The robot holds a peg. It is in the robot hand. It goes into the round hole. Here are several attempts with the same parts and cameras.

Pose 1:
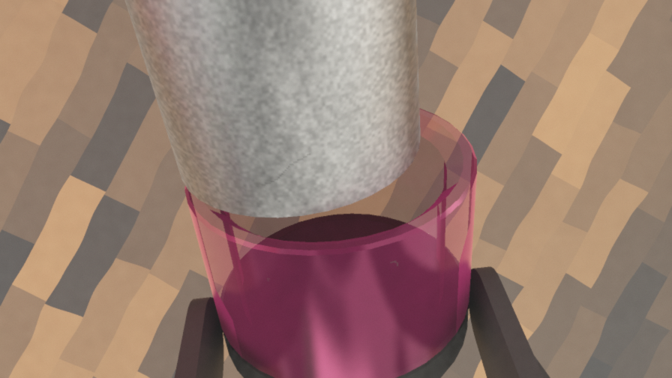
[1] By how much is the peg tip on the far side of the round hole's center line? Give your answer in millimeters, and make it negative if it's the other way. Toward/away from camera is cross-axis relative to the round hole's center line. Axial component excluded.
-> -1

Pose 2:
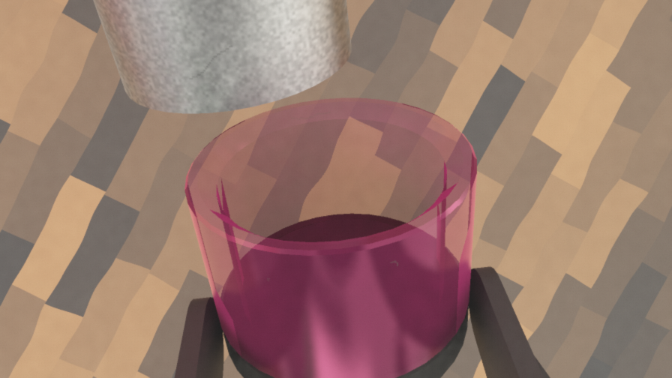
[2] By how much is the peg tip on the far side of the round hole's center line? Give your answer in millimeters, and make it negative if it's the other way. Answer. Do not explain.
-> 10

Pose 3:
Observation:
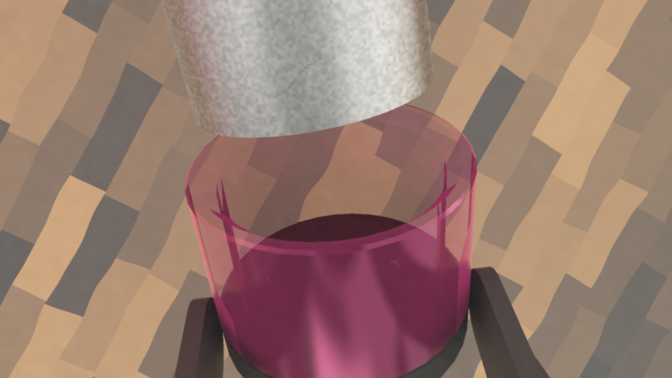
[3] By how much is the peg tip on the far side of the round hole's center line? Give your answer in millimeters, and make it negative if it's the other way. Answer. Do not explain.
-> 2

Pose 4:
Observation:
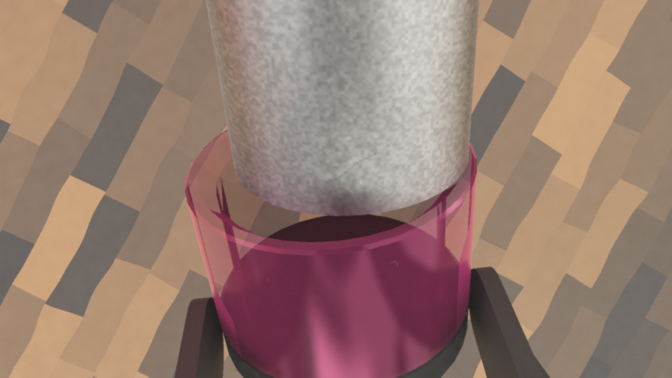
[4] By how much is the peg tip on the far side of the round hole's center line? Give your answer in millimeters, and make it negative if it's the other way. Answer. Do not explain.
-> 0

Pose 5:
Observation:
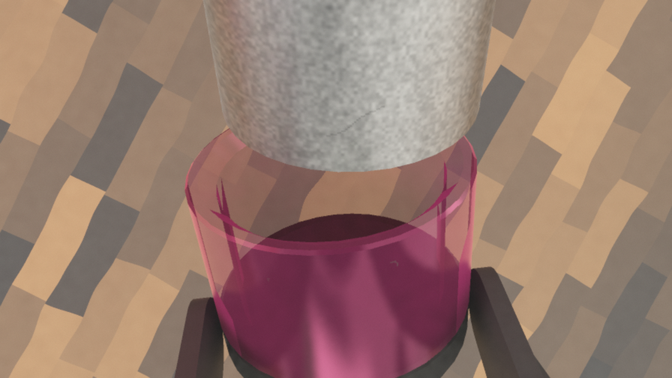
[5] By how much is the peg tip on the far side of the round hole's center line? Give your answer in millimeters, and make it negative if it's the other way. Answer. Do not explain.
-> -2

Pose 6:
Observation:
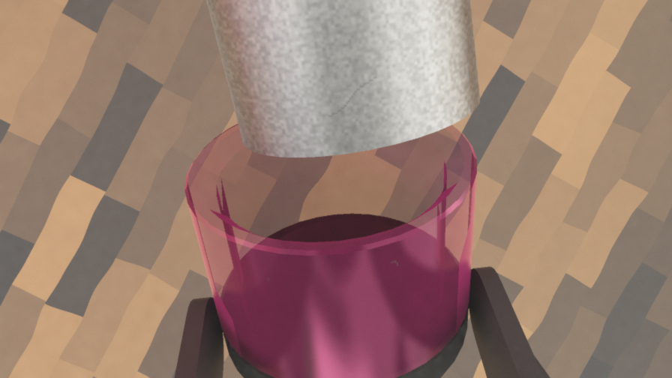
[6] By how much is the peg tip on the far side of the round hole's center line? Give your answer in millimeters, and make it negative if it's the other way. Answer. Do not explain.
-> 1

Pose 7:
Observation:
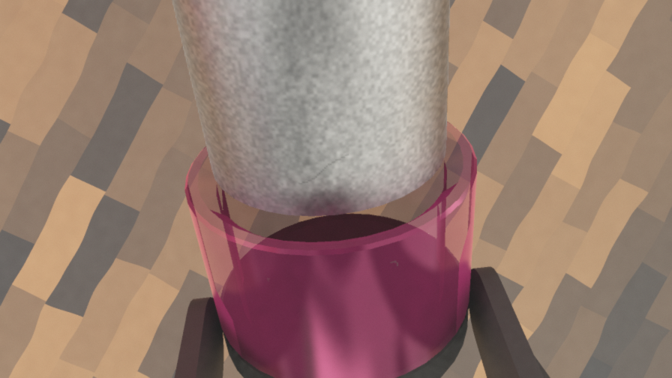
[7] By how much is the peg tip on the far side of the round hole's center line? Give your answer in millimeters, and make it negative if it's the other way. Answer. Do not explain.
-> 0

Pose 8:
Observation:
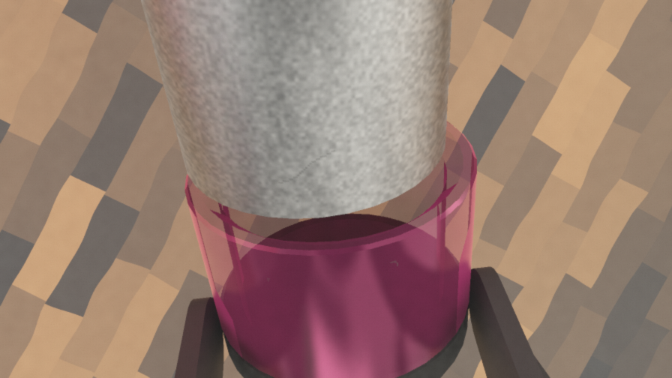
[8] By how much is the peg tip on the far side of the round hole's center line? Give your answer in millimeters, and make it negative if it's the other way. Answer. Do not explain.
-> -6
